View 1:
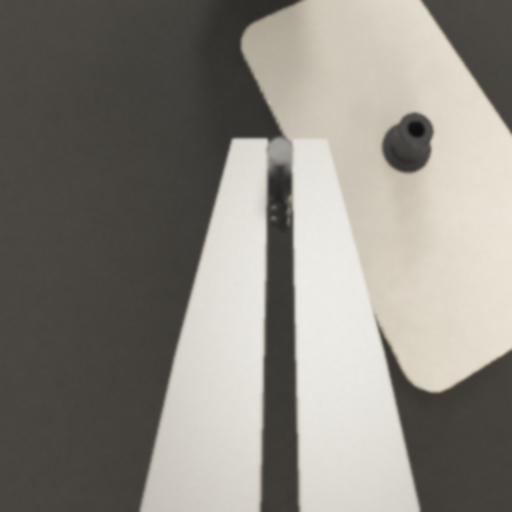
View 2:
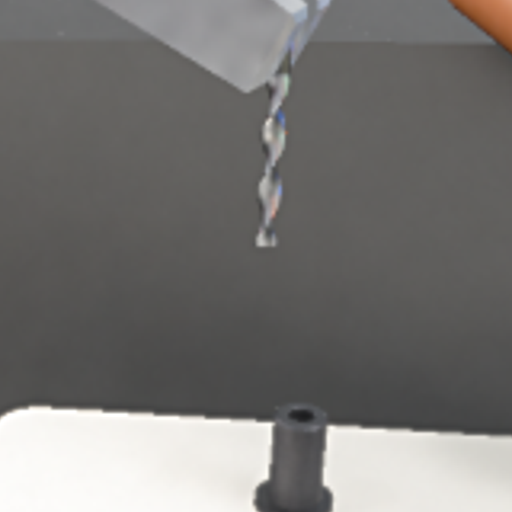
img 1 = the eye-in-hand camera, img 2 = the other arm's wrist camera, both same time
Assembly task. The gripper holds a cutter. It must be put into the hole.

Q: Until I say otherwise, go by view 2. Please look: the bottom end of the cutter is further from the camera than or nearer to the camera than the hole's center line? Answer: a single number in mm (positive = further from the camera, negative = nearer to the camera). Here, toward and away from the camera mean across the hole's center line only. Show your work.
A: View 2: lower end at (264,244), hole at (301,415)
View 1: lower end at (279,224), hole at (416,129)
Let g be the gap along the axis, d the offset away from view 2's camera, and s the offset to the right in view 2
s ≈ -8.0 mm
In view 2 it looks 27.3 mm out along the axis: 0.87 g + 0.49 d + 0.01 s = 27.3
In view 1 it looks -30.7 mm out along the axis: 0.35 g - 0.78 d + 0.53 s = -30.7
Solving: g = 9.9 mm, d = 38.4 mm
Answer: +38.4

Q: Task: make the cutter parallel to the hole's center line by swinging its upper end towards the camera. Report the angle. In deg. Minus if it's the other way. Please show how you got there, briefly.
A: If it were straight, the cutter would be seen about 65° from end-on
It's seen about 65° from end-on
Its upper end leans 65 - 65 = 0°
Answer: 0

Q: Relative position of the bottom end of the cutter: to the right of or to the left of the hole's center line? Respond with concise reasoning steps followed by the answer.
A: Lower end at (264,244), hole at (301,415)
Gap along the axis ≈ 9.7 mm
Pushed straight in, it lands at (260,297)
Its miss has a component of 50.3 px to the left
Scale that way ≈ 6.3 px/mm
Offset = 50.3 / 6.3 = 8.0 mm
Answer: Left

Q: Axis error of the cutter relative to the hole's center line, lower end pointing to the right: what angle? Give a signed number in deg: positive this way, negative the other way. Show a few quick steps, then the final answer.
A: Lower end at (264,244)
20 mm back along its center line: (273,130)
If it were straight, that would be at (273,130)
The difference has a component of 0.0 px to the left
At about 6.29 px/mm, that's 0.0 / 6.29 = 0.0 mm
Its upper end leans asin(0.0 / 20) = 0° that way
Answer: 0
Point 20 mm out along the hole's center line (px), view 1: (432,99)
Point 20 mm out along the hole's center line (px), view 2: (312,297)
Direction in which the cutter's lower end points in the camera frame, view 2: [-0.11, 0.85, 0.51]
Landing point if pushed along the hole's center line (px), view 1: (279,232)

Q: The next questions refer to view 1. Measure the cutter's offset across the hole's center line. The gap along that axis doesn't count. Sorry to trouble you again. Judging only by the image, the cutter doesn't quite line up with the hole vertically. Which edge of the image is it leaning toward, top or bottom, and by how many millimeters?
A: Bottom, 22.8 mm
